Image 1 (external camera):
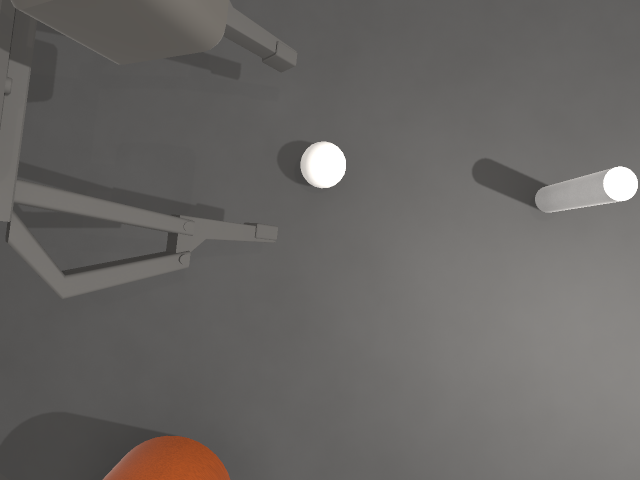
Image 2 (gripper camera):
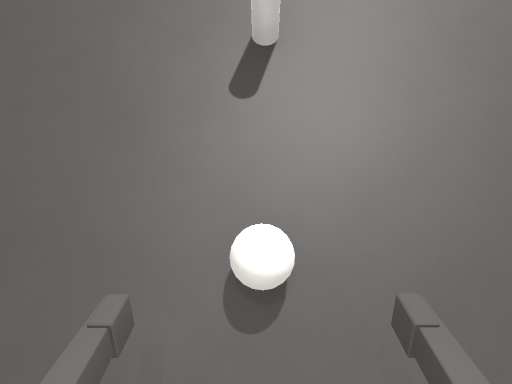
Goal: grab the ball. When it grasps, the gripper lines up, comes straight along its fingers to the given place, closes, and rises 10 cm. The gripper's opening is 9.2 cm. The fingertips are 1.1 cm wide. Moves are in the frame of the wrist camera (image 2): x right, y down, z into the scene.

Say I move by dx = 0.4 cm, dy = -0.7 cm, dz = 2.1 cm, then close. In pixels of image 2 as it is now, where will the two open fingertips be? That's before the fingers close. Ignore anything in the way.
[161, 275] and [381, 274]

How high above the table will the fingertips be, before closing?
2.9 cm

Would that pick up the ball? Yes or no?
No
